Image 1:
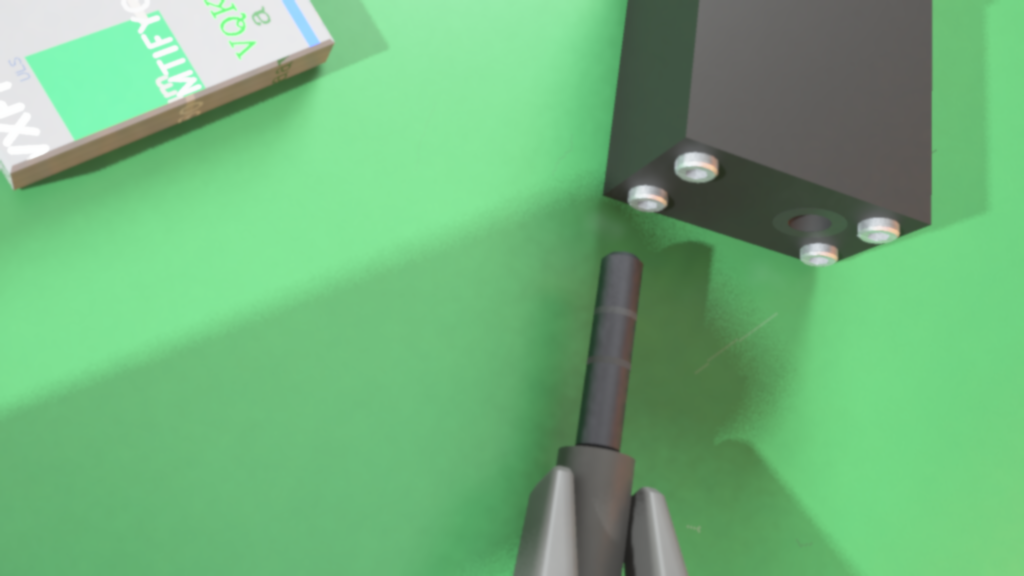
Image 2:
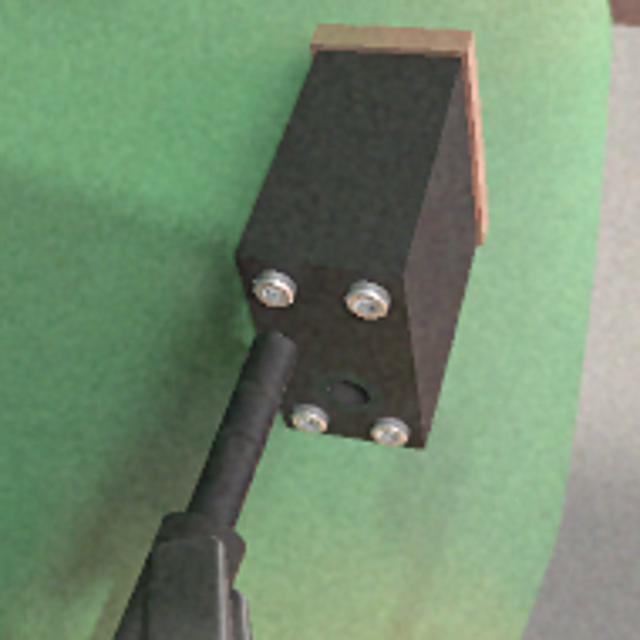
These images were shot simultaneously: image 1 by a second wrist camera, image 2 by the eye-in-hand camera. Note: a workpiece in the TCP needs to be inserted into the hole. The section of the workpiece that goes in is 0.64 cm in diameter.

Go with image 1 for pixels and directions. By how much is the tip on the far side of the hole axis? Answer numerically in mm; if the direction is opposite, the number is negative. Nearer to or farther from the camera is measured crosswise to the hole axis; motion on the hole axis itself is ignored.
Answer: -15.4
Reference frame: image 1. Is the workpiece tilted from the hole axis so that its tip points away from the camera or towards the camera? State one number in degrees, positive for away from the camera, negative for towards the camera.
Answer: 1
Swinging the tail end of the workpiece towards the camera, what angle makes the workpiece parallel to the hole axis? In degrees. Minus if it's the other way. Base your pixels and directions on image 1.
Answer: -1
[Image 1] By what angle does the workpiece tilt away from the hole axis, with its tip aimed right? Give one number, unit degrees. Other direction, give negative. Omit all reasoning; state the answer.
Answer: 1
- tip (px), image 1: [622, 257]
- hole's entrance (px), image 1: [809, 223]
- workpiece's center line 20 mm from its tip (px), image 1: [605, 385]
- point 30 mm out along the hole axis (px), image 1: [800, 402]
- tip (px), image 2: [277, 342]
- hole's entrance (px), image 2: [349, 393]
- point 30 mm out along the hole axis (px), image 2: [295, 555]
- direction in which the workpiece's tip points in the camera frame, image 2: [0.37, -0.77, 0.52]
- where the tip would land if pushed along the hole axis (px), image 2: [306, 261]
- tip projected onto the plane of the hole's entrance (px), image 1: [633, 170]
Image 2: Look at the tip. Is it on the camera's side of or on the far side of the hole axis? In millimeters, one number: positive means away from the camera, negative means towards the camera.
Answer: -29.4
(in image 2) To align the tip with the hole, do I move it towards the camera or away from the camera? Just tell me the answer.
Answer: away
